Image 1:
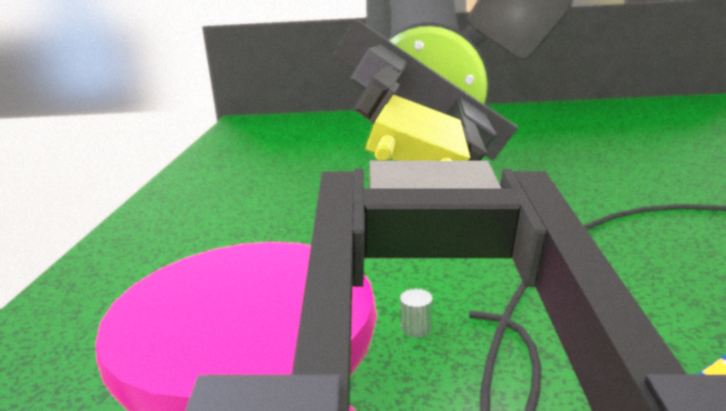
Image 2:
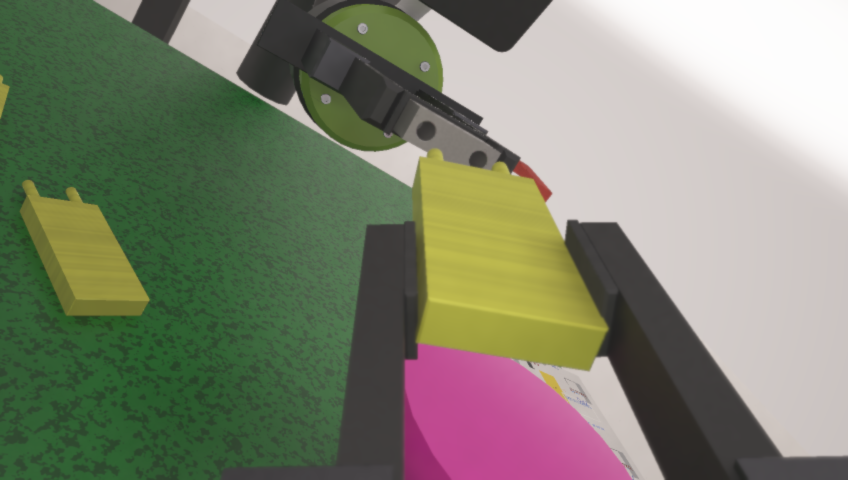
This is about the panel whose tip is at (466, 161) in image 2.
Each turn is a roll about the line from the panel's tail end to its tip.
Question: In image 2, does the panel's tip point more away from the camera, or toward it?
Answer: Away

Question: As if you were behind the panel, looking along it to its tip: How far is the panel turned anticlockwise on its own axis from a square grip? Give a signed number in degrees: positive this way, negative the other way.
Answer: -13
